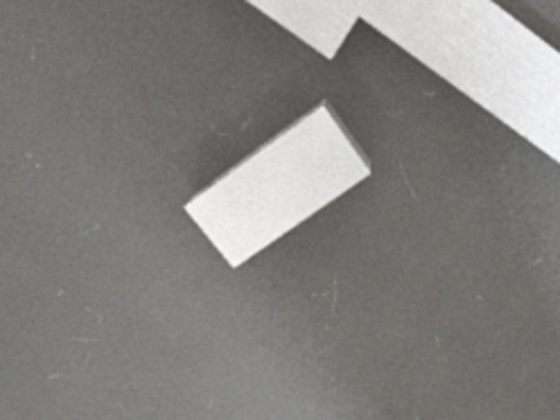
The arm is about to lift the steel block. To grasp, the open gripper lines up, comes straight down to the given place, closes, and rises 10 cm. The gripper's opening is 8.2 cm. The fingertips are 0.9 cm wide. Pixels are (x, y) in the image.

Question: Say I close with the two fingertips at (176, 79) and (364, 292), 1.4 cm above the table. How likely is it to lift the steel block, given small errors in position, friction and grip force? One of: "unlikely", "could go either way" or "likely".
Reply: could go either way
